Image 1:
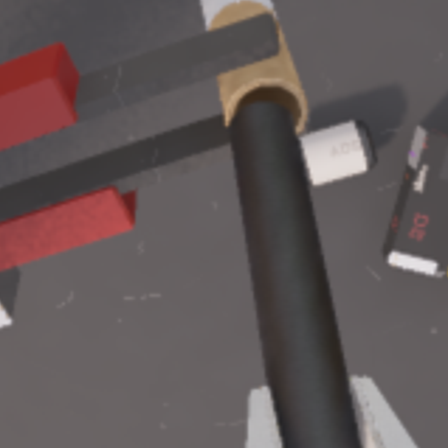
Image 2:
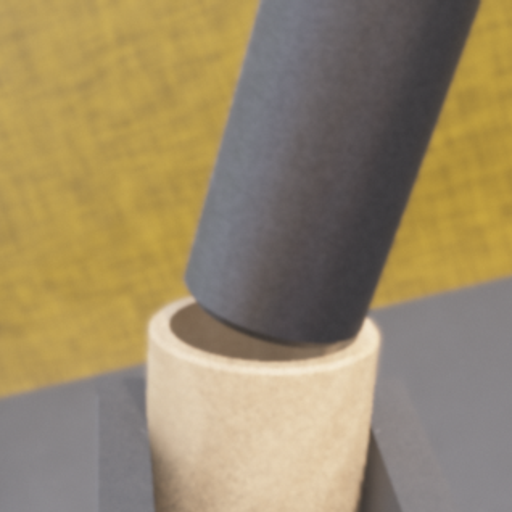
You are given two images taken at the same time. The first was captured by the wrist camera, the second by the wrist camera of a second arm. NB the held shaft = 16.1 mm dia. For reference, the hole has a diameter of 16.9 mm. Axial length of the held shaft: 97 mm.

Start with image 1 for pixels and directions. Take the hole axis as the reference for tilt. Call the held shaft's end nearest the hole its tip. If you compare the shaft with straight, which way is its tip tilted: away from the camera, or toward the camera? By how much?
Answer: Toward the camera, 13 degrees
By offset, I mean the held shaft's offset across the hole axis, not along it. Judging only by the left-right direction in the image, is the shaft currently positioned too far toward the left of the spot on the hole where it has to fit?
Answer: Yes
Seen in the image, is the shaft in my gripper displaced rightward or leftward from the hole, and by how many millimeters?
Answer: Leftward, 2.0 mm
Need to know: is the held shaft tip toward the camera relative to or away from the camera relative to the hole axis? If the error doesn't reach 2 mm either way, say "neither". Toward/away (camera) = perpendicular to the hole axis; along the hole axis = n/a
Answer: neither
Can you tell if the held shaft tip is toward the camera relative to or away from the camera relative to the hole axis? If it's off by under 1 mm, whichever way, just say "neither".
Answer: neither
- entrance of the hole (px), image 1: (267, 115)
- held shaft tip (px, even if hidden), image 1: (260, 123)
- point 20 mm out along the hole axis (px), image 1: (279, 158)
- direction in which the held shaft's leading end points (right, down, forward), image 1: [-0.08, -0.78, 0.62]
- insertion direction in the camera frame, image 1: [-0.07, -0.62, 0.78]
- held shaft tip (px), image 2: (270, 310)
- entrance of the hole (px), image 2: (263, 325)
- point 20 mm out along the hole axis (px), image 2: (278, 96)
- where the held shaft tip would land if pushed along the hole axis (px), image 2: (268, 334)
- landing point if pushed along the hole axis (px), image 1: (259, 118)
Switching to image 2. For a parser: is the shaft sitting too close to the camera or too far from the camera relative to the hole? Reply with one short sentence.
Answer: It is too close to the camera.
